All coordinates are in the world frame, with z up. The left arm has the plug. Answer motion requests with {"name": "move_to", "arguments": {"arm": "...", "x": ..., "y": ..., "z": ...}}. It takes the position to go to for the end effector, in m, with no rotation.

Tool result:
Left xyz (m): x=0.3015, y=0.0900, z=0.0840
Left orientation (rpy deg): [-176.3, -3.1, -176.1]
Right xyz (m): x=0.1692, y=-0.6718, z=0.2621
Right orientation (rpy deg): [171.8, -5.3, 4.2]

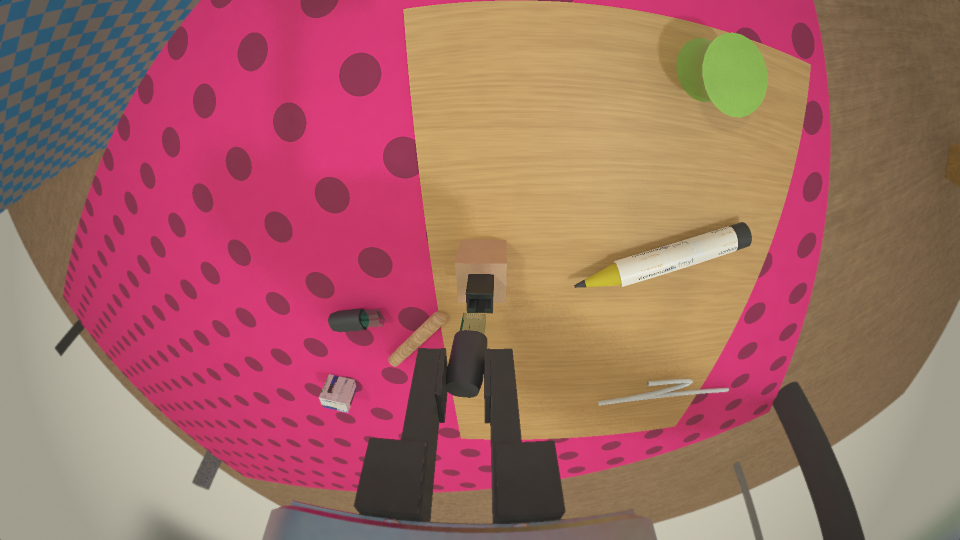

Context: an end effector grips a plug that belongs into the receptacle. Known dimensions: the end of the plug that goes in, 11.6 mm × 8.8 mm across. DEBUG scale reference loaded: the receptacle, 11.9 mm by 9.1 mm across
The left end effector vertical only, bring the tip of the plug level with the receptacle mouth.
{"name": "move_to", "arguments": {"arm": "left", "x": 0.3015, "y": 0.0900, "z": 0.0745}}

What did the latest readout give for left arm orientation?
[-176.3, -3.1, -176.1]
